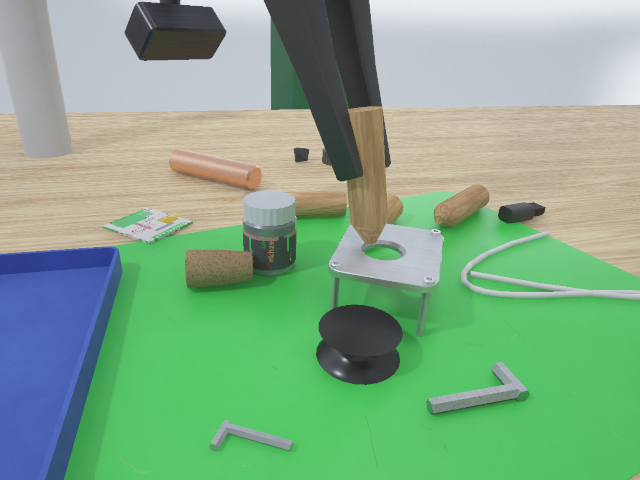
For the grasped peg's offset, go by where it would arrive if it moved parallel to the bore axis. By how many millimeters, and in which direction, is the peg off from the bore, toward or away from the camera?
6.0 mm away from the camera
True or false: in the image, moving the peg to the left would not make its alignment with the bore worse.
False
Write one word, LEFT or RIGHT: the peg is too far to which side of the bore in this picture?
LEFT
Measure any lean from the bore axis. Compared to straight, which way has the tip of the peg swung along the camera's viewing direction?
Toward the camera
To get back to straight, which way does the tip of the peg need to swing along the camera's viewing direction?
Away from the camera
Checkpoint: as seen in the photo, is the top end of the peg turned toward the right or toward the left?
left
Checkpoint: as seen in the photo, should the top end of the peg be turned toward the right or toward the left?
right
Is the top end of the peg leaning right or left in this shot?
Left.
